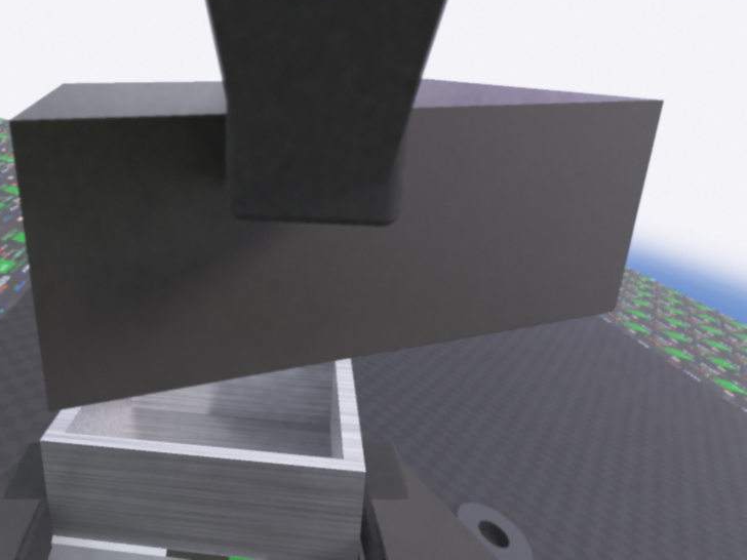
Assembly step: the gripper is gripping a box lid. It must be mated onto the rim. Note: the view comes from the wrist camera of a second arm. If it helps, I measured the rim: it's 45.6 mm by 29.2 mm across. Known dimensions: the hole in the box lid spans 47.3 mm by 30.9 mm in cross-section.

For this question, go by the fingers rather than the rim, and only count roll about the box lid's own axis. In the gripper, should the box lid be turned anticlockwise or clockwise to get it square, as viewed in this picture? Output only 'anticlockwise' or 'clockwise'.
clockwise
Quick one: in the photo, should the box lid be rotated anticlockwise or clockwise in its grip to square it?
It should be rotated clockwise in its grip.
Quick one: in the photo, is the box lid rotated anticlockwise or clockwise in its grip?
It's rotated anticlockwise in its grip.
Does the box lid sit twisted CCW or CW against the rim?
It sits twisted 22° CCW.
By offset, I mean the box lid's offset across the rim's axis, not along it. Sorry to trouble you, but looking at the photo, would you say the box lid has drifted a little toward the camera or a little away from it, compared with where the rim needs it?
toward
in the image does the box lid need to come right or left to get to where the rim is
left
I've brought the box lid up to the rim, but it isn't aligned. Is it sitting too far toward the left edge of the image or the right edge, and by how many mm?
The right edge, 11.6 mm
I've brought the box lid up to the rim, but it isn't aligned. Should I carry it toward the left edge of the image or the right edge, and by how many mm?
The left edge, 11.6 mm
